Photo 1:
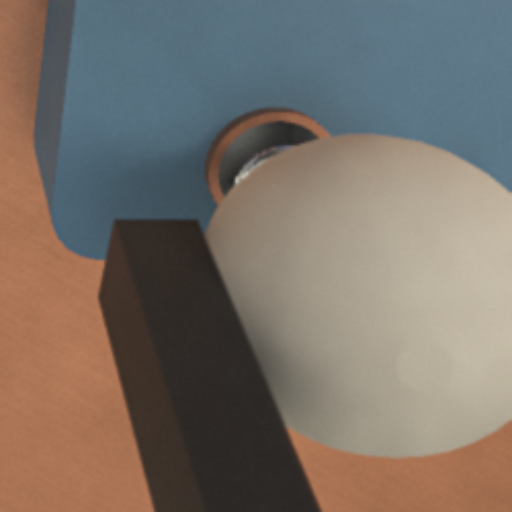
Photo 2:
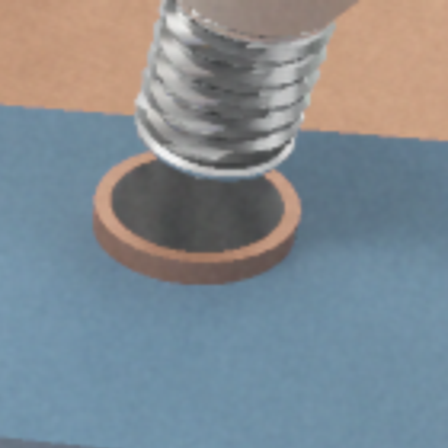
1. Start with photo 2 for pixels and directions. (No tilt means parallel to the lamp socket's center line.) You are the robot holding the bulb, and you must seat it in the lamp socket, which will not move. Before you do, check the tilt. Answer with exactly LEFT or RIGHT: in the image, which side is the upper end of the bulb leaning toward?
RIGHT

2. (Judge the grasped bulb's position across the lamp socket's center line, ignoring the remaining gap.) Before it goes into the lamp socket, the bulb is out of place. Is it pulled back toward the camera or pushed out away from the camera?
Pushed out

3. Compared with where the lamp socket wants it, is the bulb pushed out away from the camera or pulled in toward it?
Pushed out

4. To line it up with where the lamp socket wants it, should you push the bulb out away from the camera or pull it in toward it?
Pull in

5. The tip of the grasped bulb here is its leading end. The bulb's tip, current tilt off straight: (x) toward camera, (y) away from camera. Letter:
y
